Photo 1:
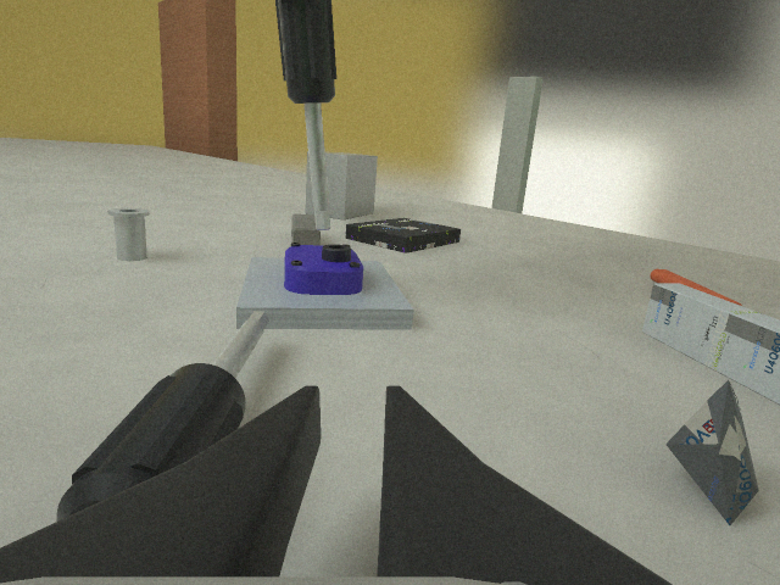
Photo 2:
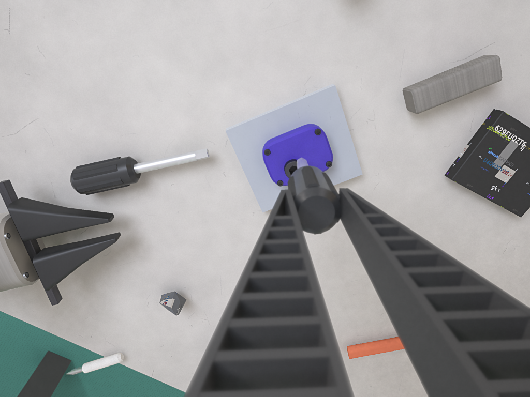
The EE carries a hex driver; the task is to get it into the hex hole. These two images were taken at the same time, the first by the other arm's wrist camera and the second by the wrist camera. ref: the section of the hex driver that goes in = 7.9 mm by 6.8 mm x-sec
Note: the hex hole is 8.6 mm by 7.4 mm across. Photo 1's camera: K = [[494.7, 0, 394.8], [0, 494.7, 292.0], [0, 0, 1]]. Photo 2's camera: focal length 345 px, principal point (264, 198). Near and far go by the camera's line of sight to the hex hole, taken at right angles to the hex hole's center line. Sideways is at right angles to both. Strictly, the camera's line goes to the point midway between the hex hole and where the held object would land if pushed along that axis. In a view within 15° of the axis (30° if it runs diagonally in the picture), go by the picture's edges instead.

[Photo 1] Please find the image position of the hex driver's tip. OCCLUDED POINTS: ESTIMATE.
(323, 229)

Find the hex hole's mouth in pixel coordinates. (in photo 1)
(336, 247)

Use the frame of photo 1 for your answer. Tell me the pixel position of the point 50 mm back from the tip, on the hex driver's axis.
(314, 125)

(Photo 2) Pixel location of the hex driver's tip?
(301, 162)

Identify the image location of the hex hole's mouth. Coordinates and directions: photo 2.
(294, 170)

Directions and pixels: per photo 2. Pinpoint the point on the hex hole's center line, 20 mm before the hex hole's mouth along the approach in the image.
(297, 179)

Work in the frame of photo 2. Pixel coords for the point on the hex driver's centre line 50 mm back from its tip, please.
(306, 179)

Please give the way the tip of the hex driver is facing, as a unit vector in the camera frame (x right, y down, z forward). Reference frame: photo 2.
[0.04, -0.30, 0.95]

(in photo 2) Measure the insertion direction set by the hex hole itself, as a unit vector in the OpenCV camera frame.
[-0.04, -0.40, 0.92]

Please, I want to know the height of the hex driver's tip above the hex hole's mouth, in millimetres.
8 mm

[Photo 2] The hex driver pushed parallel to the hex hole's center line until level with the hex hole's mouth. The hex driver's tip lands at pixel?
(300, 159)

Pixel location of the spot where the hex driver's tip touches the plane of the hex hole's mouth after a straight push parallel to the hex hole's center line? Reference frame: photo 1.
(322, 243)

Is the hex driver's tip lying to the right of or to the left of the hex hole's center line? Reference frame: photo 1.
left

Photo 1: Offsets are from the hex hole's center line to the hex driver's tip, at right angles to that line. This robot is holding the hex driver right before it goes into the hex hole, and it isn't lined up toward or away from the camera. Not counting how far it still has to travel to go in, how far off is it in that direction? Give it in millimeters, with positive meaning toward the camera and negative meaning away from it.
-7 mm

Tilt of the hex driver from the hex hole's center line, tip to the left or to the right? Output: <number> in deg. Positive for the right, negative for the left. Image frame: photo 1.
+7

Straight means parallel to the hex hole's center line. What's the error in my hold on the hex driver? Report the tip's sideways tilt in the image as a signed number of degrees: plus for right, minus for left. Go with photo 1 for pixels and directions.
7°

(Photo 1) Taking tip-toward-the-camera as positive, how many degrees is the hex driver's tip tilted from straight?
-3 degrees

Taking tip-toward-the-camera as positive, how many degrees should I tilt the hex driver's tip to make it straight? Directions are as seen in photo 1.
3 degrees

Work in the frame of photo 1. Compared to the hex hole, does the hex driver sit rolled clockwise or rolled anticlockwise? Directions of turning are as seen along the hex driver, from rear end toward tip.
clockwise

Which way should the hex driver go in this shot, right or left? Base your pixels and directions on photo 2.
It should go left.

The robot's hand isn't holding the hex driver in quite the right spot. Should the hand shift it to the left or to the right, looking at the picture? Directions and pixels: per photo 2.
It should shift it to the left.

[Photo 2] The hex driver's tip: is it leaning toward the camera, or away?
away
